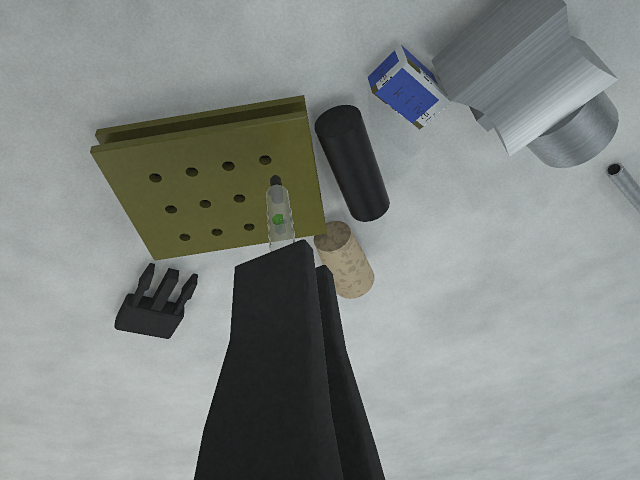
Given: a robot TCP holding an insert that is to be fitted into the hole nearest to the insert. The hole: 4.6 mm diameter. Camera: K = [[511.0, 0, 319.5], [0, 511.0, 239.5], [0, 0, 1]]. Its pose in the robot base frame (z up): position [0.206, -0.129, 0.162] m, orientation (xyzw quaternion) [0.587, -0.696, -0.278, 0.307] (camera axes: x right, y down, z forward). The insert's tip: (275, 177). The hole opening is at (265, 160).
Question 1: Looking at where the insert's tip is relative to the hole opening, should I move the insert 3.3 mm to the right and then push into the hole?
No. That move goes the wrong way. Swing the insert's rear end 8° away from the viewer, pivoting on its leading end. Shift the insert 3.3 mm to the left. Then slide it straight in.

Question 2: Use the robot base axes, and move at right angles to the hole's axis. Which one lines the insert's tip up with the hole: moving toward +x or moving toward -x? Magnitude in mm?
+x, 0.4 mm

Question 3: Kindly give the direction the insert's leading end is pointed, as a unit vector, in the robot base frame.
[-0.13, 0.04, -0.99]

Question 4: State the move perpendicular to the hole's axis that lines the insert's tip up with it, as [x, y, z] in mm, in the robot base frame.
[0.4, 3.3, 0.0]

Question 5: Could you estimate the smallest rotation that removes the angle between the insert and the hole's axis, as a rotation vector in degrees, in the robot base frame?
[-2, -7, 0]

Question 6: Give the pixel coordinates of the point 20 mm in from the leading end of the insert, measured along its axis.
(279, 212)

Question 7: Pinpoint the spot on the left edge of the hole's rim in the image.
(258, 160)

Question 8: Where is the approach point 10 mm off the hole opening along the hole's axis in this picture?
(266, 178)

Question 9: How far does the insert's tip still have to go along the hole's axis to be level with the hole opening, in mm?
10.2 mm

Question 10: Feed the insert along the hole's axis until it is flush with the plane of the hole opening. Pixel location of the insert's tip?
(274, 159)

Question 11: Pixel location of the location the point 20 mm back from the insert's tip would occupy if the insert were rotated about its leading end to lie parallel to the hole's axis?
(278, 218)

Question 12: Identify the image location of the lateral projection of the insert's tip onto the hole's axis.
(266, 178)
